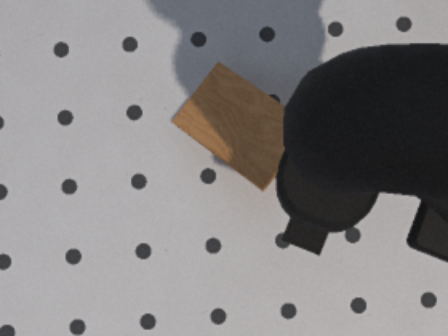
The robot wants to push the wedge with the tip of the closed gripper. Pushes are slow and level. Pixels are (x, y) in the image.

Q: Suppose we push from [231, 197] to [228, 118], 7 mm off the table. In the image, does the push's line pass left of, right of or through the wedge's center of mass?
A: Left of it

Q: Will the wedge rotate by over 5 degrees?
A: Yes
